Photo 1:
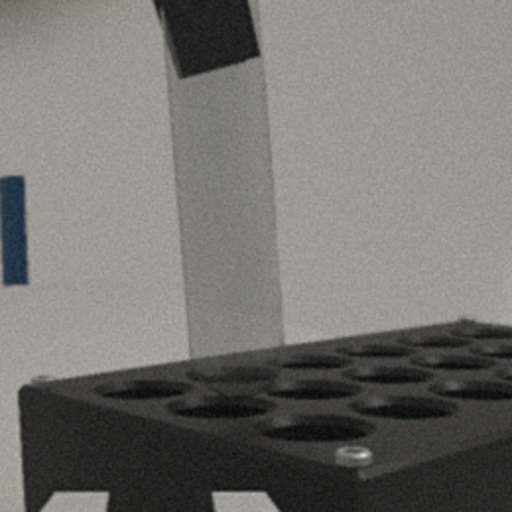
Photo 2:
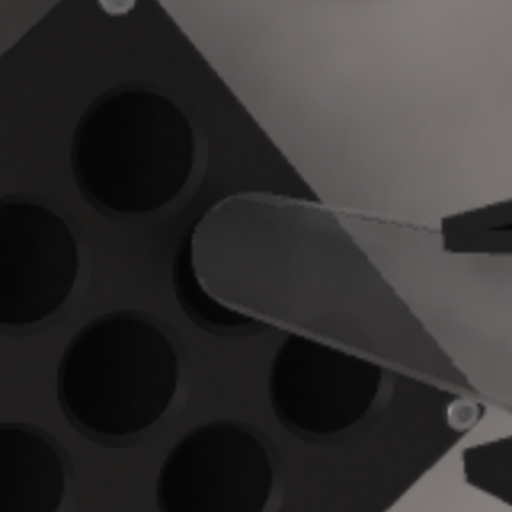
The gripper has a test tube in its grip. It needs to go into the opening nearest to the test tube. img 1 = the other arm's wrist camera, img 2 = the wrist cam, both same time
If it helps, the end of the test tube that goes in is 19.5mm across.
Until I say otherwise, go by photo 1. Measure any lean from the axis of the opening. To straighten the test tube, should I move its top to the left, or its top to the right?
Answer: Top to the right
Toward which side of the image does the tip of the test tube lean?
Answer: Right
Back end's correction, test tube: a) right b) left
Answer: a
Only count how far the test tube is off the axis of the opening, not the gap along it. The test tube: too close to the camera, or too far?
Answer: Too close
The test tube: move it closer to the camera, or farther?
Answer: Farther
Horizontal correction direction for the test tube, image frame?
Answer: left
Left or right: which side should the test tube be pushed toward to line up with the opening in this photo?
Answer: left
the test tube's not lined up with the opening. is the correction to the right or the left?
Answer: to the left
